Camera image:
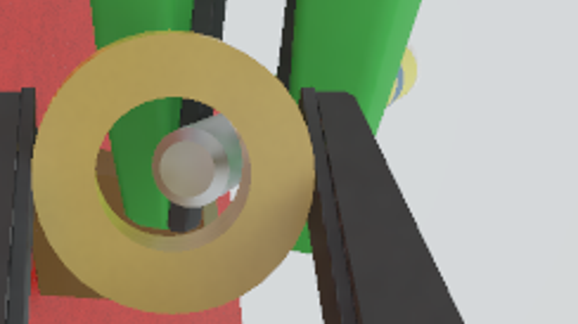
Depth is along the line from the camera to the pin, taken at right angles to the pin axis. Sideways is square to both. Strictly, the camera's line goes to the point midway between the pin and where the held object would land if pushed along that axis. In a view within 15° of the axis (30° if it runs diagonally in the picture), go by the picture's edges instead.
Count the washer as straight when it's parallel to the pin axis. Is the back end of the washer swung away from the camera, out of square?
No

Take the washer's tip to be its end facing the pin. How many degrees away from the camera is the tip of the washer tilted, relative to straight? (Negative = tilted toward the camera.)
17°

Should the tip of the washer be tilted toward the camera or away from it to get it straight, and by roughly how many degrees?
Toward the camera, 17°

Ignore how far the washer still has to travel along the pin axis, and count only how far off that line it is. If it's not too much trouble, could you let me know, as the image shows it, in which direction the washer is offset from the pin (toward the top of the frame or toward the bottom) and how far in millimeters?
Toward the top of the frame, 1.1 mm

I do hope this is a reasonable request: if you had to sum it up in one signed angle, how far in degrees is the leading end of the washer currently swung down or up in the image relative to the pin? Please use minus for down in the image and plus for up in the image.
+9°

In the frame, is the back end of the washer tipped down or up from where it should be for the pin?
down
